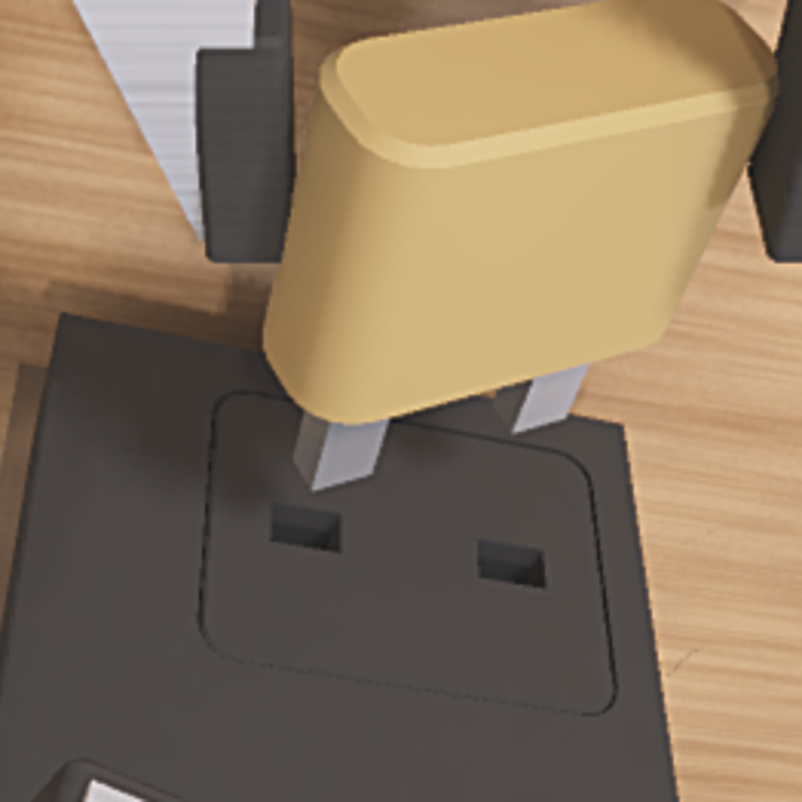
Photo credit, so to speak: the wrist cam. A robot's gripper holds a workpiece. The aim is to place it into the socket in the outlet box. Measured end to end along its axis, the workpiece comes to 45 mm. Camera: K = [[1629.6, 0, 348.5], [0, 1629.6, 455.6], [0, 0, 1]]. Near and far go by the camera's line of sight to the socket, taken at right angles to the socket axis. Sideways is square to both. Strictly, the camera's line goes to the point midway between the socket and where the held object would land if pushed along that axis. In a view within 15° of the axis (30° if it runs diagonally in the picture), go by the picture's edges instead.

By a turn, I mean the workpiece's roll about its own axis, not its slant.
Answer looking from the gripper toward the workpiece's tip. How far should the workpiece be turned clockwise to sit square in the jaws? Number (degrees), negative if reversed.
27

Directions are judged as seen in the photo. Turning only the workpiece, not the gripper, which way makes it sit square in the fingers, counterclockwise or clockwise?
clockwise

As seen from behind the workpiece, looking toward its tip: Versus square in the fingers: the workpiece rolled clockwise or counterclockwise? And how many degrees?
counterclockwise, 27°

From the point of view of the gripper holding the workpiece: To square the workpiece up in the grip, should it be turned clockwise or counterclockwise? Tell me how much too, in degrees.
clockwise, 27°
